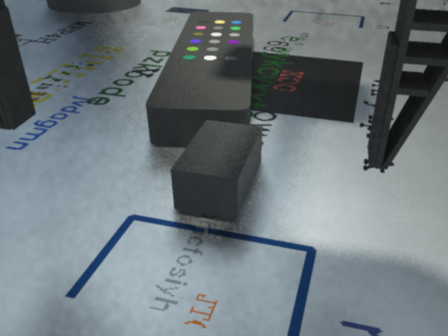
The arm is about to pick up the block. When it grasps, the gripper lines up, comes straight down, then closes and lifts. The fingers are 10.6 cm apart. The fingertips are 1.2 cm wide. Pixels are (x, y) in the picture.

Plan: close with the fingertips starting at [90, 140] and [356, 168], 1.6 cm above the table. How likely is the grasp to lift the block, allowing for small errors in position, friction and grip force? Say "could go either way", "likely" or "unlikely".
could go either way
